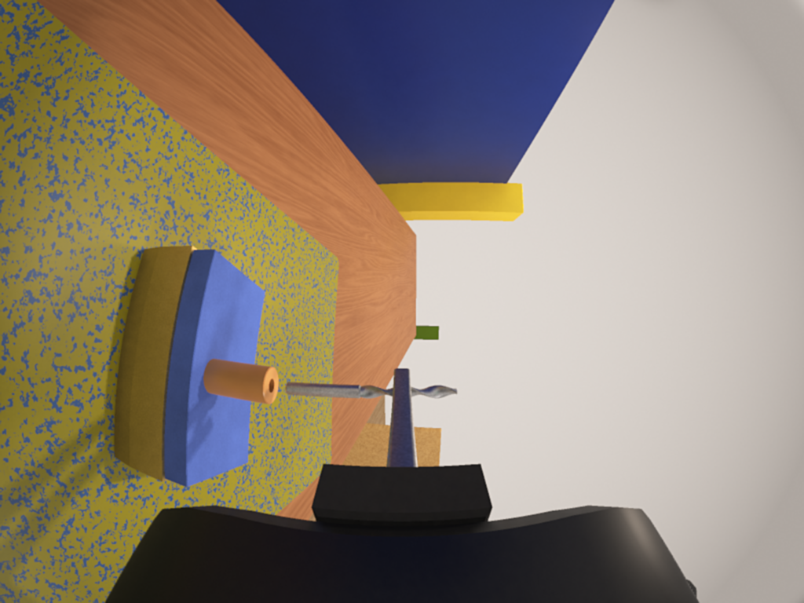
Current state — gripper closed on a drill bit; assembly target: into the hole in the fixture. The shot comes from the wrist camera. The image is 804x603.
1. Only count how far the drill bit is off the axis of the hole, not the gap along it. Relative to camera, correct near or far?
Near

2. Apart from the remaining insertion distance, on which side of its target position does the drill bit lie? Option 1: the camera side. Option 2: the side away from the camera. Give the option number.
2

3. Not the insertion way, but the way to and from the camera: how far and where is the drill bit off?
2 mm too far from the camera

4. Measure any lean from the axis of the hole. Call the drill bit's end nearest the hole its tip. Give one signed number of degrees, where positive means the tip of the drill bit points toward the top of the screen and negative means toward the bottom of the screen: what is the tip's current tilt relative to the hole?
-3
